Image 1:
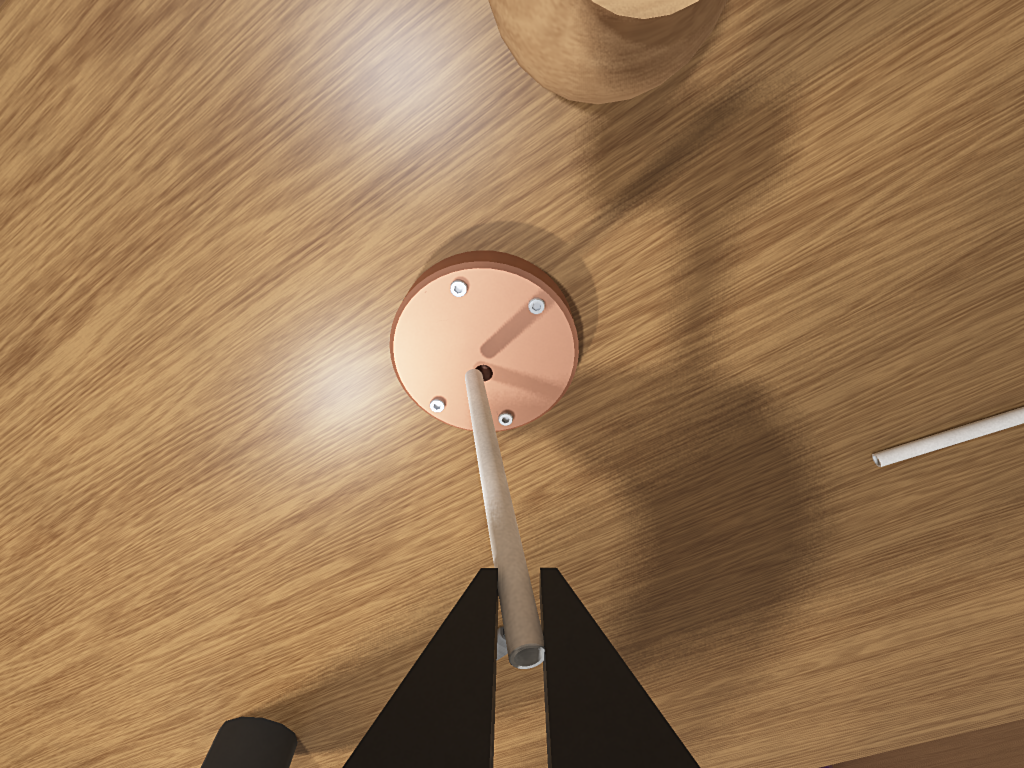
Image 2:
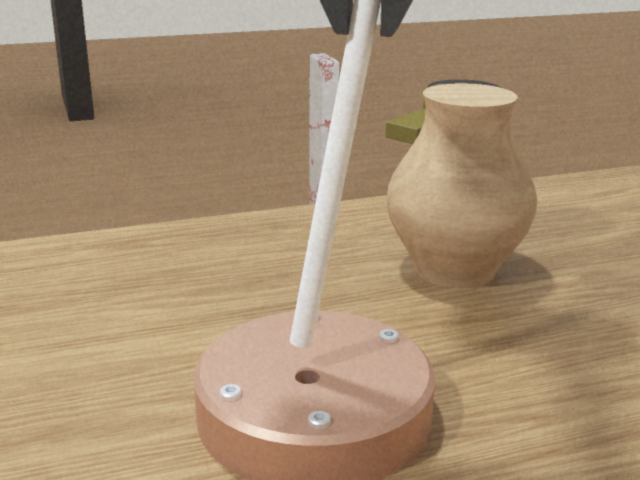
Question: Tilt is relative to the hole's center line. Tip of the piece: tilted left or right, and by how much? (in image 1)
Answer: Left by 9°

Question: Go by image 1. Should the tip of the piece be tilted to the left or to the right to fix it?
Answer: The tip should be tilted to the right.

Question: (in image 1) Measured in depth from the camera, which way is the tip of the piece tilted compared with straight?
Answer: Away from the camera

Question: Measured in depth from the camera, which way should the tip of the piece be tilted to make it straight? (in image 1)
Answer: Toward the camera

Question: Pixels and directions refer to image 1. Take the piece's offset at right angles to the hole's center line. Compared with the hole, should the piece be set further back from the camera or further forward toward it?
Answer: Further back

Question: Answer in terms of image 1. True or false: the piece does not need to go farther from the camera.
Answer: False

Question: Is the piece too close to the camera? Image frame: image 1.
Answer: Yes.

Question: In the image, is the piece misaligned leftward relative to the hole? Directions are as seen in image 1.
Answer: Yes
